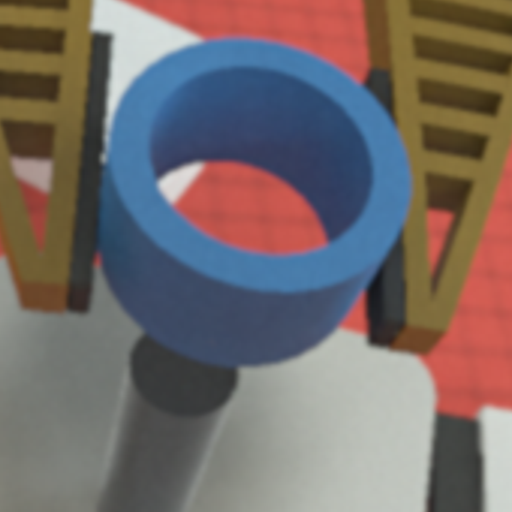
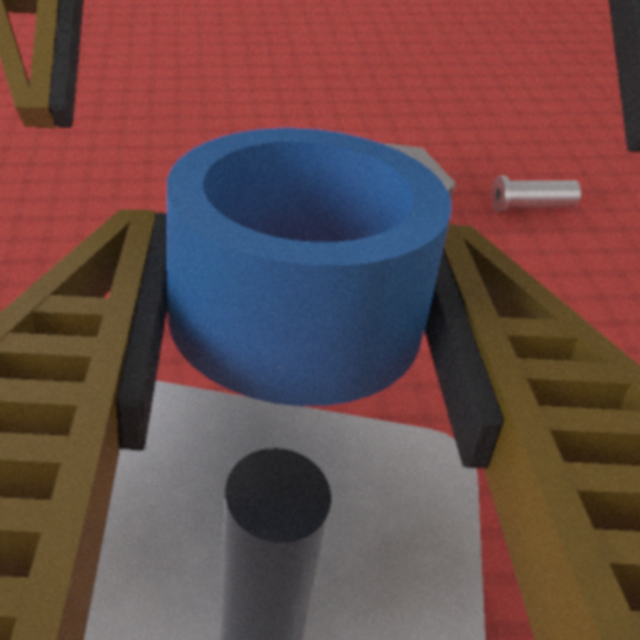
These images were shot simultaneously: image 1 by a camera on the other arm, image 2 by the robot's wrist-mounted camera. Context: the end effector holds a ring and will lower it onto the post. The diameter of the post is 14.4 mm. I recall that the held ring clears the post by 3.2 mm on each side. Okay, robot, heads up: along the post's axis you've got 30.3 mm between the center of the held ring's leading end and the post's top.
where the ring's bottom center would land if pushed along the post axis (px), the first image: (185, 389)
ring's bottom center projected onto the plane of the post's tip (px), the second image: (276, 472)

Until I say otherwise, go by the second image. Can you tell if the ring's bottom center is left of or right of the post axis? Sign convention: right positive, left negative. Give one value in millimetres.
-0.6

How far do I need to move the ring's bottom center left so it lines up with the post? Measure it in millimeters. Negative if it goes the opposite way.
-0.6

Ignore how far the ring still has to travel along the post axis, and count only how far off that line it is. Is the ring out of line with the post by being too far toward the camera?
No

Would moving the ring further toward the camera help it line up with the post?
Yes
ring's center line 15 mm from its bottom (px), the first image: (259, 165)
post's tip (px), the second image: (278, 492)
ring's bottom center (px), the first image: (231, 245)

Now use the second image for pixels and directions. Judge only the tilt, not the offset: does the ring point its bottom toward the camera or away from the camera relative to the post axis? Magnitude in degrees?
toward, 8°
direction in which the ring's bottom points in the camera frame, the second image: [-0.03, 0.83, 0.56]
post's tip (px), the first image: (184, 368)
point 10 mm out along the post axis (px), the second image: (283, 449)
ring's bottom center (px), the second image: (293, 318)
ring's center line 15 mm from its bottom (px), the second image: (305, 201)
